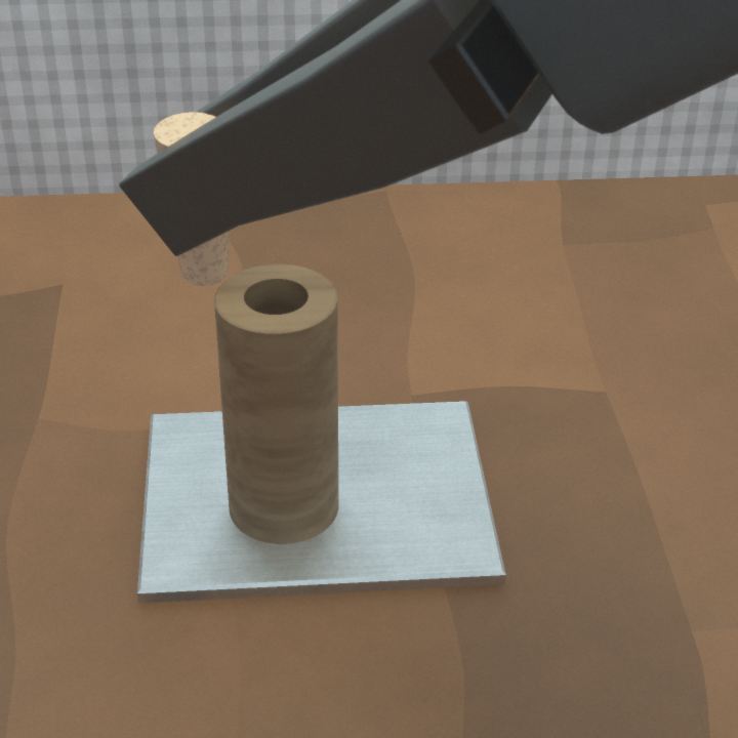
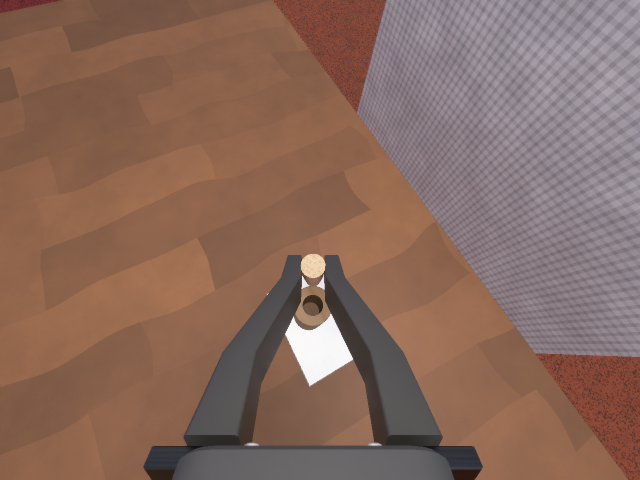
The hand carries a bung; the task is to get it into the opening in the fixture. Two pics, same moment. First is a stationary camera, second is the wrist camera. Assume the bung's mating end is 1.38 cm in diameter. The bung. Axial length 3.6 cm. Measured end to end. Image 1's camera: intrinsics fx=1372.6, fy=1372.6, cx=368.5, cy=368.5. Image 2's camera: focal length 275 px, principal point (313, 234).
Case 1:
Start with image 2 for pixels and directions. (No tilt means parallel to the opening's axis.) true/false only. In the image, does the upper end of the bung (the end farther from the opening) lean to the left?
true

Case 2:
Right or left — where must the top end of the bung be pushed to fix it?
It must be pushed to the right.

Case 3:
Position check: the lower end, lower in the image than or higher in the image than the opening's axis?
Higher
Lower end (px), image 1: (205, 272)
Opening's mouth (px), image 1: (276, 296)
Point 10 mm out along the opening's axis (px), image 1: (274, 258)
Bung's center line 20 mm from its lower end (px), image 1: (196, 196)
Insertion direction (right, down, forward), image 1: [-0.01, 0.80, 0.60]
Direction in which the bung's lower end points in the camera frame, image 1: [0.01, 0.77, 0.64]
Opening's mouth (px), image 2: (312, 305)
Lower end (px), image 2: (313, 279)
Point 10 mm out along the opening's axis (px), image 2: (313, 303)
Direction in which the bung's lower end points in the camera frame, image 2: [0.00, 0.37, 0.93]
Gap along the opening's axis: 2 mm
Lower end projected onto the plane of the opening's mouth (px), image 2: (312, 279)
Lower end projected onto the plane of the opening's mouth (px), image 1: (205, 277)
